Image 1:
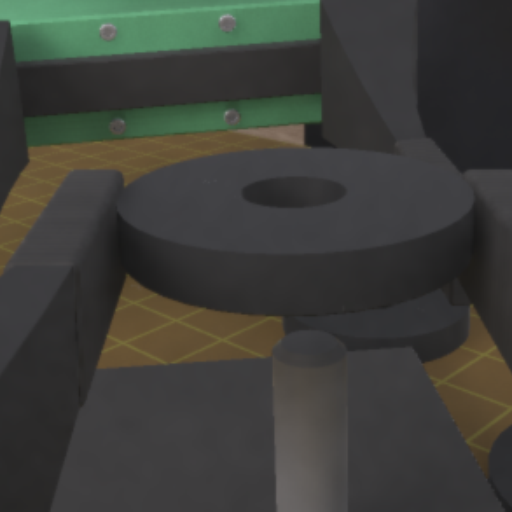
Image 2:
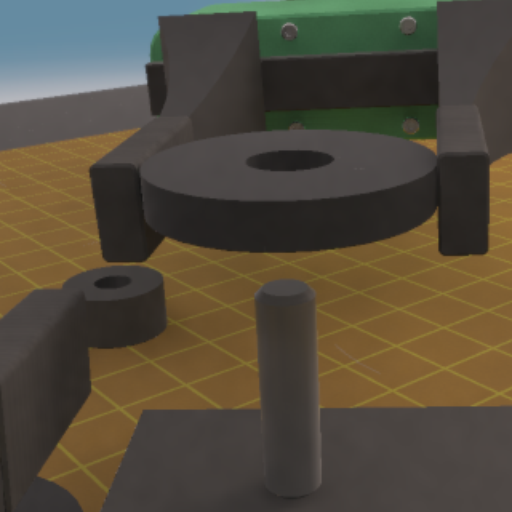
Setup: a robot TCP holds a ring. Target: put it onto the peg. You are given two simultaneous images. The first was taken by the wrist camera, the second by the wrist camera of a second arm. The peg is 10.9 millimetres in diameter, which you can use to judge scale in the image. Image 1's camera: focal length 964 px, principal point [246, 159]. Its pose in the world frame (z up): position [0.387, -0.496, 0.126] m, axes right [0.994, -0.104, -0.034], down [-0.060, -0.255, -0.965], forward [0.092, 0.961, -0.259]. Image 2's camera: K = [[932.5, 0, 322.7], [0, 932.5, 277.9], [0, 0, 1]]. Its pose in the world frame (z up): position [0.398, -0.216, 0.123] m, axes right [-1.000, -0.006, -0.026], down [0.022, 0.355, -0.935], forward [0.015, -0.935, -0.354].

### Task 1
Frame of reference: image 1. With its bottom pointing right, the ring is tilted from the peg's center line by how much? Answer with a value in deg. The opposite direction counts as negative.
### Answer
0
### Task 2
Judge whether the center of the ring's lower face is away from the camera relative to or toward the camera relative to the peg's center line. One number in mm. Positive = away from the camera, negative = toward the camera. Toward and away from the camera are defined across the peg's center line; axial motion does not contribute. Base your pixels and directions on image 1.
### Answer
0
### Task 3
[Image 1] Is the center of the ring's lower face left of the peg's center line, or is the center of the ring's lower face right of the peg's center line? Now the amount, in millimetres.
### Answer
left, 2 mm
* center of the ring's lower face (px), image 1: [294, 244]
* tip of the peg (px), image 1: [309, 341]
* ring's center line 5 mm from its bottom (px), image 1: [293, 211]
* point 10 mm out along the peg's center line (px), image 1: [307, 277]
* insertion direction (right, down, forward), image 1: [0.03, 0.97, 0.26]
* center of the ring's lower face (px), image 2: [291, 205]
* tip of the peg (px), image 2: [284, 287]
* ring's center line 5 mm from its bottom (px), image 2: [290, 177]
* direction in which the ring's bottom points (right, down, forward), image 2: [0.03, 0.93, 0.35]
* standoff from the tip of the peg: 15 mm
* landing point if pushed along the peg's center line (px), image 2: [294, 288]
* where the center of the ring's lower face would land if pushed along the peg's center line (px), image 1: [296, 341]
